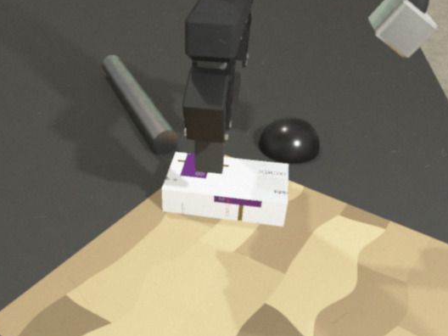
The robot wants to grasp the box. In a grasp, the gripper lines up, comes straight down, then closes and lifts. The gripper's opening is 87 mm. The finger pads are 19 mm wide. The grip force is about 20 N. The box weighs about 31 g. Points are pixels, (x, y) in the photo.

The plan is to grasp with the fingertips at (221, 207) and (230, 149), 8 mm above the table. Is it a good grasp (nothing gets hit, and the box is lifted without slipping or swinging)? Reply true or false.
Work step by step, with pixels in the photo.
Way in: a finger hits the box at (234, 195).
Answer: false
